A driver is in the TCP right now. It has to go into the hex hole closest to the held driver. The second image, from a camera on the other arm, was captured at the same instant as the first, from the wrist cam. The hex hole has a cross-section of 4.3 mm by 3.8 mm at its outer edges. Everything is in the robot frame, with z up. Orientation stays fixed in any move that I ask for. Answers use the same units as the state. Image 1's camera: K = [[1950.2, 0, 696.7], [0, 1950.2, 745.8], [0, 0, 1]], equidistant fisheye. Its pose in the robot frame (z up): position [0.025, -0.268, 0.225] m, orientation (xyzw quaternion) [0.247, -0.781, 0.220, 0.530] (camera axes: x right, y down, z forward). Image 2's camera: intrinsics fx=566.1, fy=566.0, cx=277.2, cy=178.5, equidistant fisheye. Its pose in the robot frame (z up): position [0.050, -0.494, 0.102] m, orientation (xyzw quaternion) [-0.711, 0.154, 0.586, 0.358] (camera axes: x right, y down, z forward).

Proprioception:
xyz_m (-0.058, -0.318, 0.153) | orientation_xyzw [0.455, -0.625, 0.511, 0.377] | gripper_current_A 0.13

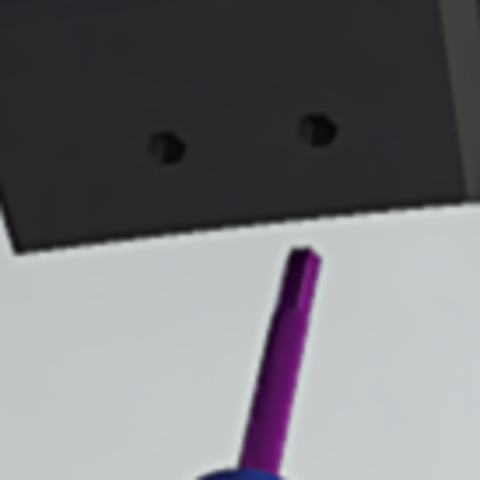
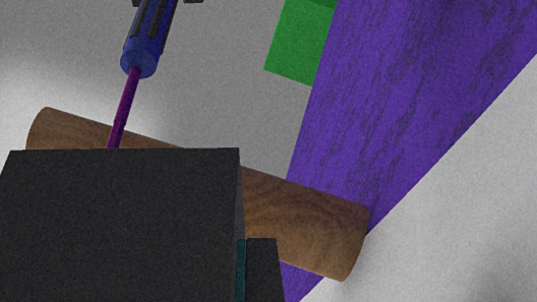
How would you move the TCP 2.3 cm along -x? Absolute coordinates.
(-0.081, -0.318, 0.153)
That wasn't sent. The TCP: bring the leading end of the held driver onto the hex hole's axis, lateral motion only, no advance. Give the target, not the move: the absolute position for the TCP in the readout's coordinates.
(-0.055, -0.318, 0.154)
